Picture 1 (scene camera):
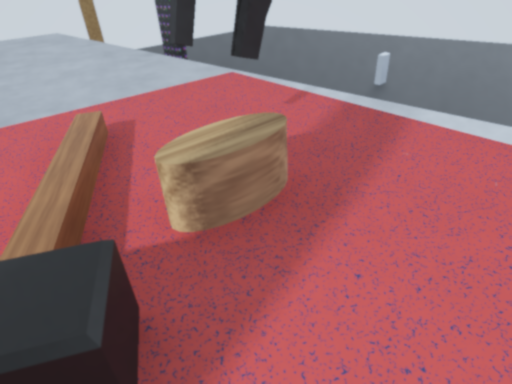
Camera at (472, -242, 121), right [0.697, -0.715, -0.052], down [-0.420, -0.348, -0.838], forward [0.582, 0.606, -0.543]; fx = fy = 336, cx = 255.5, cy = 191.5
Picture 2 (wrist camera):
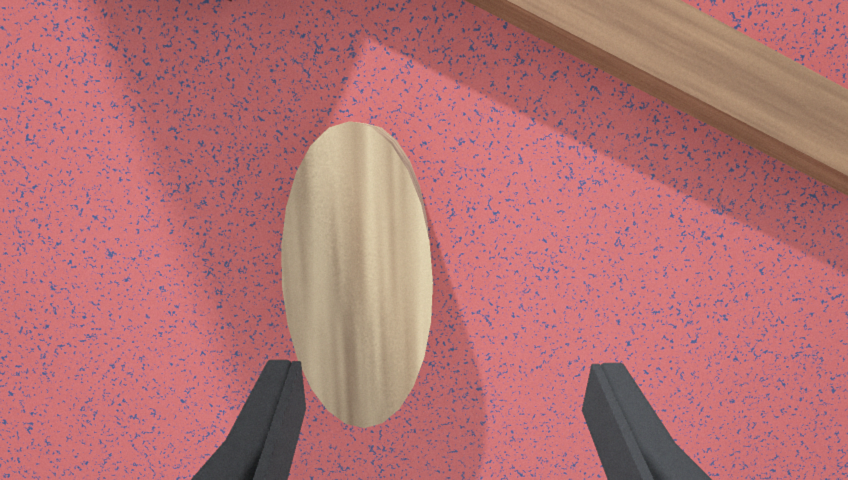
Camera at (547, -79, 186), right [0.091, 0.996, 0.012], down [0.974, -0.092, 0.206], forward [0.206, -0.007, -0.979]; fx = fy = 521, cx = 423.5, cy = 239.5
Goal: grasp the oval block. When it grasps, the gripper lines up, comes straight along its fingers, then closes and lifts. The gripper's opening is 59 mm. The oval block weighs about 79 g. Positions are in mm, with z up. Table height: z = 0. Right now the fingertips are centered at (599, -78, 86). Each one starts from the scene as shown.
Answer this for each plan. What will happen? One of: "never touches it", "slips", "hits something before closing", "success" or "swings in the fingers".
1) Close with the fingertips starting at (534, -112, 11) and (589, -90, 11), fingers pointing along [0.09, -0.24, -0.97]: hits something before closing
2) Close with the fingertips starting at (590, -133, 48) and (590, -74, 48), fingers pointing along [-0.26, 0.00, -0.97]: never touches it
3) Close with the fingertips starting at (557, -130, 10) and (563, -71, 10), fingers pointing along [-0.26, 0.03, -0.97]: success
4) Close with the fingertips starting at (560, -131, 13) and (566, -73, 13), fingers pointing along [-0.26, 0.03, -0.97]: success
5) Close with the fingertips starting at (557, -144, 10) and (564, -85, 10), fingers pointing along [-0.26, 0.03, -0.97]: hits something before closing
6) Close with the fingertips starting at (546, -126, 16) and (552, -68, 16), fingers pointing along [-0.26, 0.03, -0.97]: success
